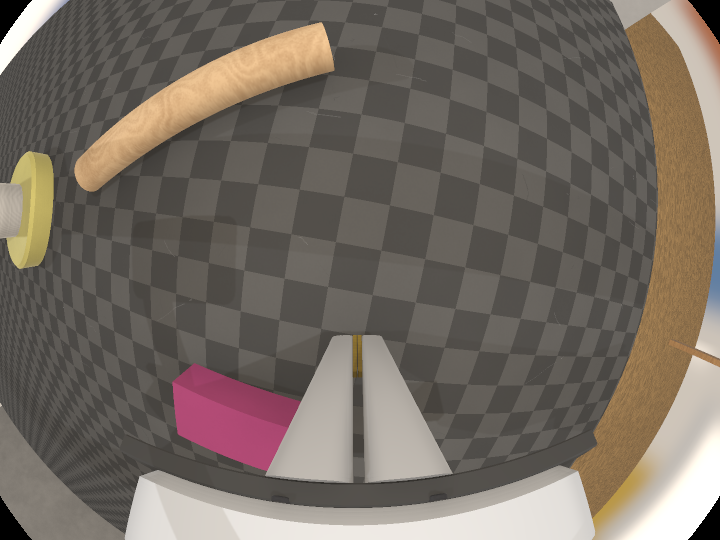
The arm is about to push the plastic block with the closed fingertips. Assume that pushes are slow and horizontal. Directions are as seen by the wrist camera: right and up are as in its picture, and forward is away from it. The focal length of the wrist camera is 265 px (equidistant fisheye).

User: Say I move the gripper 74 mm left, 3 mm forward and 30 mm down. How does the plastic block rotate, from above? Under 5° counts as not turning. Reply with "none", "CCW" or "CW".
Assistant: CCW

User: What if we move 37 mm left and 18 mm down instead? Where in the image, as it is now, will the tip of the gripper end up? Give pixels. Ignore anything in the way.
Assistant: (265, 379)

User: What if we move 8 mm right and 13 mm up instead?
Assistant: (380, 304)

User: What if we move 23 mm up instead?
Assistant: (357, 276)

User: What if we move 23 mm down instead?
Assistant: (357, 392)
